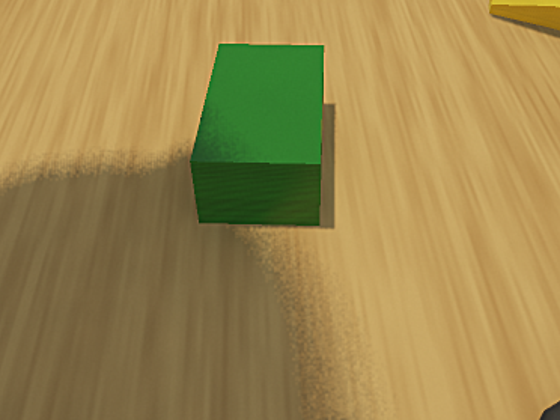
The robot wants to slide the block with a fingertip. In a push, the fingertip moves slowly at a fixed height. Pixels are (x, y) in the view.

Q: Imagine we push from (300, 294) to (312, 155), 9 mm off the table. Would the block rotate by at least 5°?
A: Yes.
